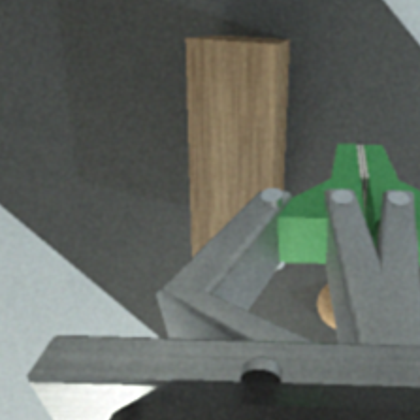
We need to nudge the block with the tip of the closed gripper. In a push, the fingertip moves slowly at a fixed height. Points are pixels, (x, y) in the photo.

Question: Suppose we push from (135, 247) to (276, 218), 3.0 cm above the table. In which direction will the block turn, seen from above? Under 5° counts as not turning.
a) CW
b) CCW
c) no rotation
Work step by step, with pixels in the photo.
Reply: In the photo, it goes mostly right.
The center of mass is at (243, 146).
The push's line passes below the center of mass.
Pushing right, below the center of mass, turns it counterclockwise.
Answer: b
